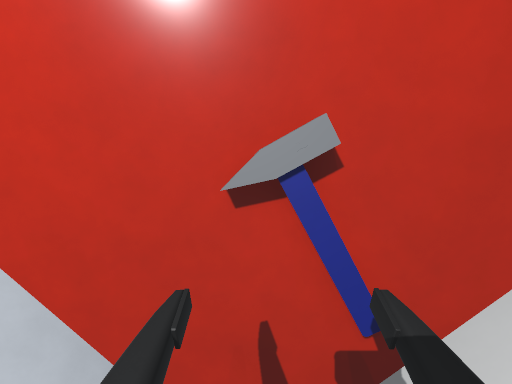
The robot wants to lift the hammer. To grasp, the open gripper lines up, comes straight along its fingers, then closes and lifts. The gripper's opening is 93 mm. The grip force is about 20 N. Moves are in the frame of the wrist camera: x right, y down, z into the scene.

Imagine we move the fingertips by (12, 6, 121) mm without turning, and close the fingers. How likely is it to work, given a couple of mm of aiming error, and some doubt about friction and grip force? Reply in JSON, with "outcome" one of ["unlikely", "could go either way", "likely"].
{"outcome": "unlikely"}

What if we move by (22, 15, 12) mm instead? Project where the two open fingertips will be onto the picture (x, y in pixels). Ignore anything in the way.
(234, 315) and (400, 315)

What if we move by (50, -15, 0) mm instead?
(286, 267) and (468, 267)

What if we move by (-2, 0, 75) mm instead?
(212, 259) and (327, 259)

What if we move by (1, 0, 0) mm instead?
(193, 297) and (374, 297)

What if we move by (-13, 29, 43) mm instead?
(188, 313) and (324, 313)

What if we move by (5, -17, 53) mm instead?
(215, 243) and (344, 242)

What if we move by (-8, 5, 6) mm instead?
(178, 301) and (351, 301)
